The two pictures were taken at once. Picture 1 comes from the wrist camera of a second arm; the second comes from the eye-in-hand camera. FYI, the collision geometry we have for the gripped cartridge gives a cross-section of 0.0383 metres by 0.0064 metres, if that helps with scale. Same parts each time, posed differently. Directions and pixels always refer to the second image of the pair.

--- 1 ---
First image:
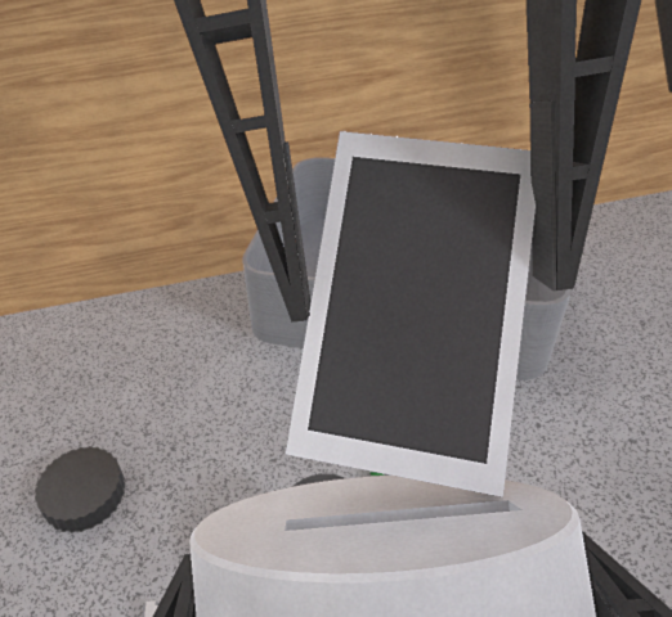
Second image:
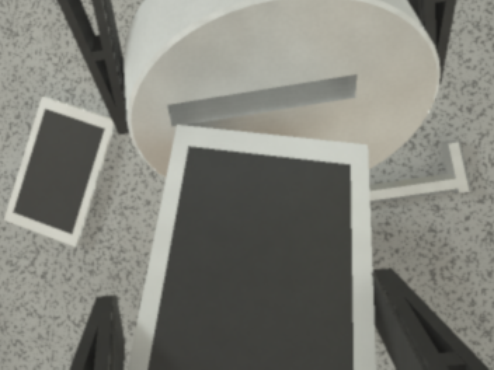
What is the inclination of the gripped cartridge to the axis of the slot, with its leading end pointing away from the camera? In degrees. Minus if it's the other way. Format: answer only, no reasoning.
-2
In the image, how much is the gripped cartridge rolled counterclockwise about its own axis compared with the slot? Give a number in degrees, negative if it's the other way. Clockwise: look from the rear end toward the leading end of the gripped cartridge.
-3
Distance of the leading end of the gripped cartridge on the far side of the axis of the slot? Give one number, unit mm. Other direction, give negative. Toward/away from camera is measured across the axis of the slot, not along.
6.5
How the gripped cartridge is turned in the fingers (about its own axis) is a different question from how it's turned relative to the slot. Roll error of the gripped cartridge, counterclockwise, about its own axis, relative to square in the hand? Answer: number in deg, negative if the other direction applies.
1

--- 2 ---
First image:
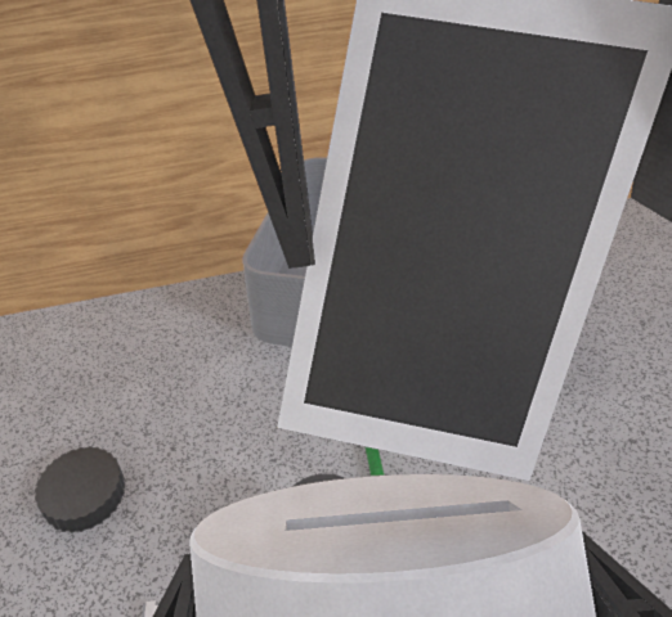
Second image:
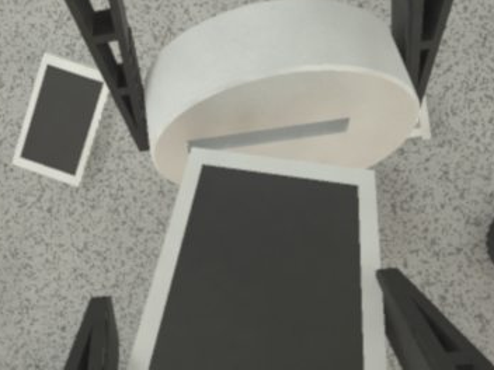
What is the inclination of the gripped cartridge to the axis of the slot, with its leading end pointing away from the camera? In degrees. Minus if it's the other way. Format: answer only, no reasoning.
25
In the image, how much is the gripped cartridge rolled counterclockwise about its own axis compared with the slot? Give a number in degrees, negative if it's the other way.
-3
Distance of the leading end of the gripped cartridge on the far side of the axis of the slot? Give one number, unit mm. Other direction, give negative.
-10.1
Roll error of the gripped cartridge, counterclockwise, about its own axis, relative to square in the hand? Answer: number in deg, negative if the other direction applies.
-3

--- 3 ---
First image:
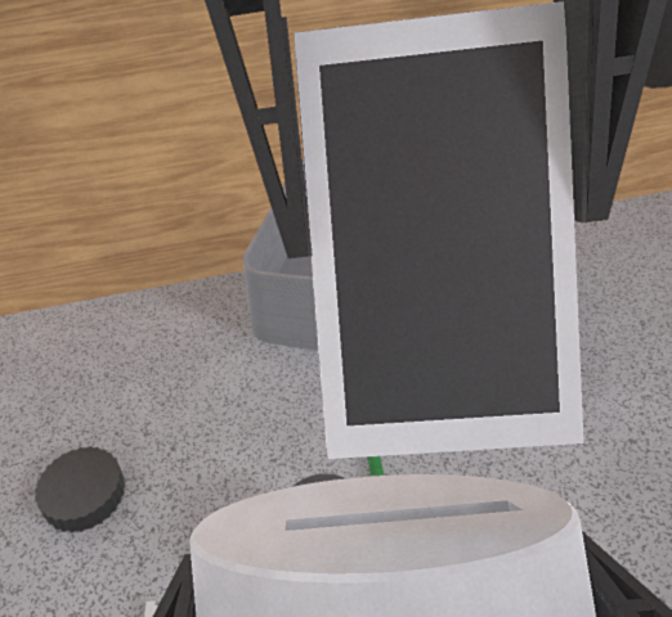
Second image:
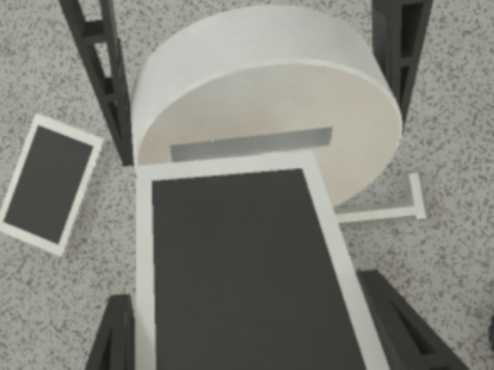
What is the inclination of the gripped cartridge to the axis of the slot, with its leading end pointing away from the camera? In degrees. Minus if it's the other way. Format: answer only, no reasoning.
11
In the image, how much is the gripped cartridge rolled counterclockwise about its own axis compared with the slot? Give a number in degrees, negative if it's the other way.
0
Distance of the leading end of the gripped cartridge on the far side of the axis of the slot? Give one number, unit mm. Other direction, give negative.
-9.6
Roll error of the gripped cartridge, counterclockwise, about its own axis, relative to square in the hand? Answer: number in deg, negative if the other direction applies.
0
